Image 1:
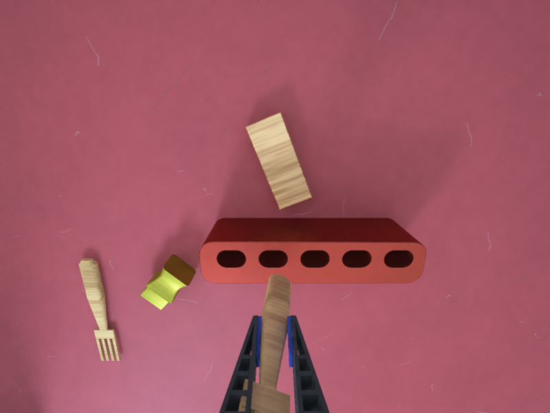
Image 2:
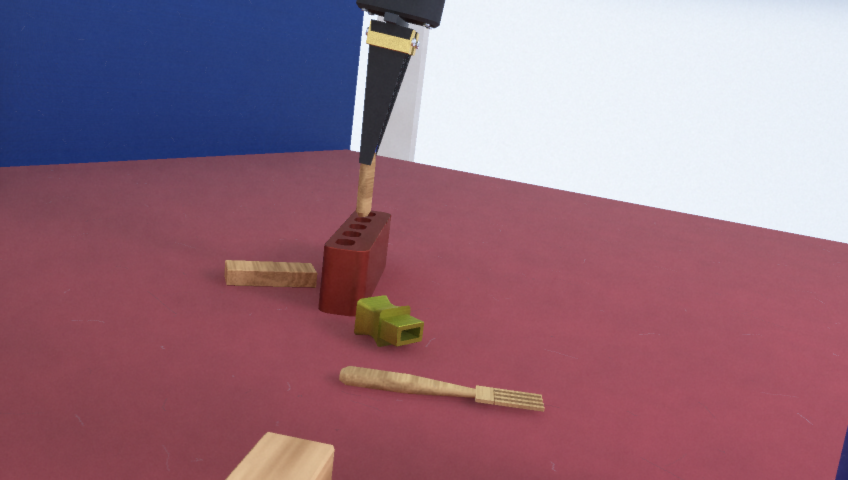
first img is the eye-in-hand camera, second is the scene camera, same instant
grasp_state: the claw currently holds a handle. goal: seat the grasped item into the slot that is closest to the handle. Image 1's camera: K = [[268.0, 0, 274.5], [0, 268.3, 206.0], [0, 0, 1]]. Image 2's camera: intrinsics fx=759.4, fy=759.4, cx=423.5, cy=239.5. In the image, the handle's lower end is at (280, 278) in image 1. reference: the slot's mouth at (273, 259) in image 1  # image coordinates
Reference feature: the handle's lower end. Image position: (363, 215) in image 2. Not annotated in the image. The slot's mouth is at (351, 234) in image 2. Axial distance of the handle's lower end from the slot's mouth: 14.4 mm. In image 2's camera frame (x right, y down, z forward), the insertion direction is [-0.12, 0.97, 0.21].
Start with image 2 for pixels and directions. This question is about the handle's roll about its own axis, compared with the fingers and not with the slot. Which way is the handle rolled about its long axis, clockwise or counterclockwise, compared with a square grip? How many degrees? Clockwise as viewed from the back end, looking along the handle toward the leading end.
clockwise, 21 degrees
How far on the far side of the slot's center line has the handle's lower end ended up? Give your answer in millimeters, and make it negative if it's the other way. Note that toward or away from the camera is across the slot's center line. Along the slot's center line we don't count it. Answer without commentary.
4
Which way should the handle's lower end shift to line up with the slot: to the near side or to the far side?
near side
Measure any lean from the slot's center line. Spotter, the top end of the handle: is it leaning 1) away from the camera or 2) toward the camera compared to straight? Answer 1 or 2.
2
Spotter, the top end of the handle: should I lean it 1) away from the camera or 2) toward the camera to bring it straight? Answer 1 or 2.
1
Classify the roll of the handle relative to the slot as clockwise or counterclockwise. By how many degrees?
clockwise, 21 degrees
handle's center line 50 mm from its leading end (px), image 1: (273, 335)
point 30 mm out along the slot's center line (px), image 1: (272, 283)
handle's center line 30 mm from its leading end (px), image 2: (366, 177)
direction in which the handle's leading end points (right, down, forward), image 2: [-0.11, 0.95, 0.30]
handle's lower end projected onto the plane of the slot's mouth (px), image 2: (361, 233)
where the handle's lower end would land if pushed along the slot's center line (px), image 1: (279, 267)
